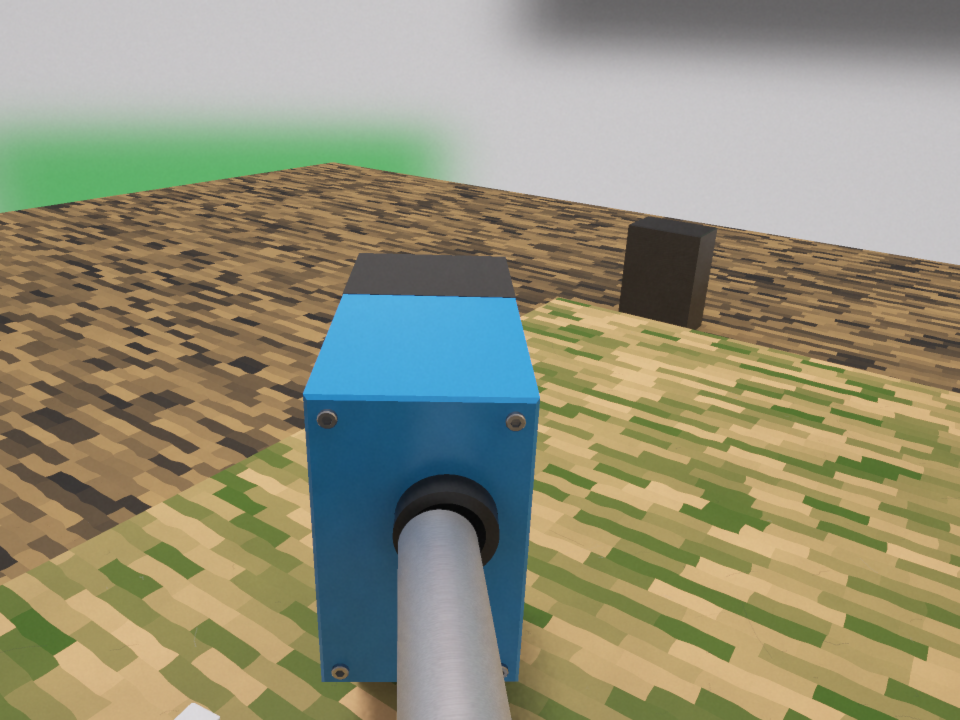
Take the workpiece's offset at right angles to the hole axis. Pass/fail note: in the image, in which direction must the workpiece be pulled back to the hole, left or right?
Right
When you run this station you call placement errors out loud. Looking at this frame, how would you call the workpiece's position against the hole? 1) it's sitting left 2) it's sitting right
1
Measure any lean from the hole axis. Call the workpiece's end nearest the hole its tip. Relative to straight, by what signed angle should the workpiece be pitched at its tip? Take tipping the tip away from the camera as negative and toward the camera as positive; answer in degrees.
+7°
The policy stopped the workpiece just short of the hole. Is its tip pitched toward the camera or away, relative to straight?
Its tip is pitched away from the camera.
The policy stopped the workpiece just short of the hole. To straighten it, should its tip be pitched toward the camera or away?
Its tip should be pitched toward the camera.
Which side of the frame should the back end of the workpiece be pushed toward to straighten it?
Left
